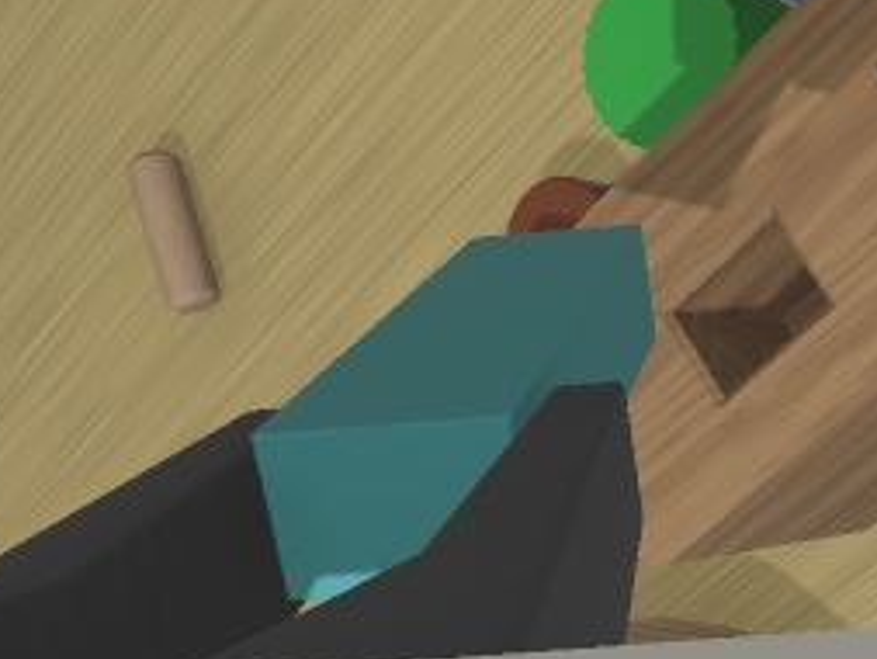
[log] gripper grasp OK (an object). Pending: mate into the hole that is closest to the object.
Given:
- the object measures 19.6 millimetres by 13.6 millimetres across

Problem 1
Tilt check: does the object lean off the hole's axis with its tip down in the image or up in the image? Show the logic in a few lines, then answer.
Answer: Tip at [566, 287]
50 mm back along its center line: [464, 421]
If it were straight, that would be at [207, 256]
The difference has a component of 141.4 px down in the image
At about 11.29 px/mm, that's 141.4 / 11.29 = 12.5 mm
Its tail end leans asin(12.5 / 50) = 14° that way, so its tip points up in the image
Answer: Up
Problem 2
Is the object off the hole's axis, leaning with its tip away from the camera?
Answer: Yes
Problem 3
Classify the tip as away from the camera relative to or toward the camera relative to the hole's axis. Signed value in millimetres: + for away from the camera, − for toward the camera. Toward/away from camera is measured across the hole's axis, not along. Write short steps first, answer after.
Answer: Tip at [566, 287], hole at [743, 307]
Gap along the axis ≈ 32.3 mm
Pushed straight in, it lands at [719, 300]
Its miss has a component of 24.4 px away from the camera
Scale that way ≈ 6.2 px/mm
Offset = 24.4 / 6.2 = 3.9 mm
Answer: 3.9
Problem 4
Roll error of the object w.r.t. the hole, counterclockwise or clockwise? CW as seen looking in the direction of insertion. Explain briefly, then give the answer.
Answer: Across its tip, its midline runs from [483, 293] to [649, 280]
Matched to the hole, that would run from [507, 339] to [626, 233]
So it's rolled about 36° clockwise
Answer: Clockwise
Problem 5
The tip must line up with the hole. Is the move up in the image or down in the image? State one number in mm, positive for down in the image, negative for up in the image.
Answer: 0.7
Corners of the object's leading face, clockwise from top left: [474, 236], [641, 223], [656, 336], [493, 349]
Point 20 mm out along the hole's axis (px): [655, 300]
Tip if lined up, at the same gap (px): [592, 295]
